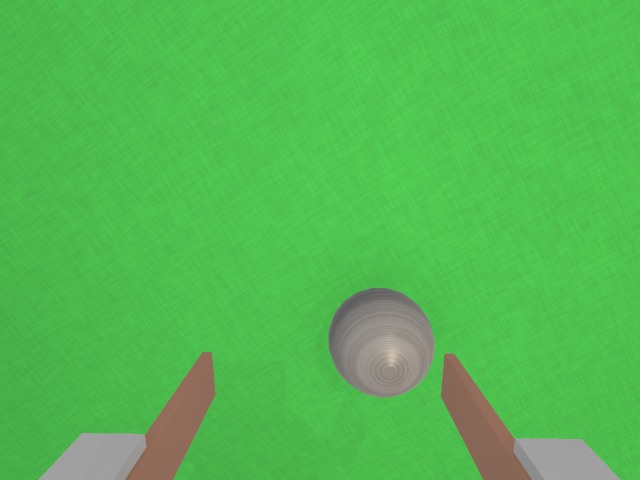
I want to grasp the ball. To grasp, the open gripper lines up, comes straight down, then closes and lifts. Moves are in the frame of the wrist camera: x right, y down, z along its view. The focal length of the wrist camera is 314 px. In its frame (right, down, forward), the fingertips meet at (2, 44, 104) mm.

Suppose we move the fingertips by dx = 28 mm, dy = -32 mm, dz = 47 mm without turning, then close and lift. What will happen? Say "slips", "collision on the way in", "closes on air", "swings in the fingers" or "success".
closes on air

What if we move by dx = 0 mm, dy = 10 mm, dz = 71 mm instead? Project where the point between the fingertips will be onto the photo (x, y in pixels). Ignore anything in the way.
(324, 337)

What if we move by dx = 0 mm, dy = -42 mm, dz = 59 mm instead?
(324, 244)

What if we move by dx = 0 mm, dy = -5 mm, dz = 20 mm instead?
(326, 338)
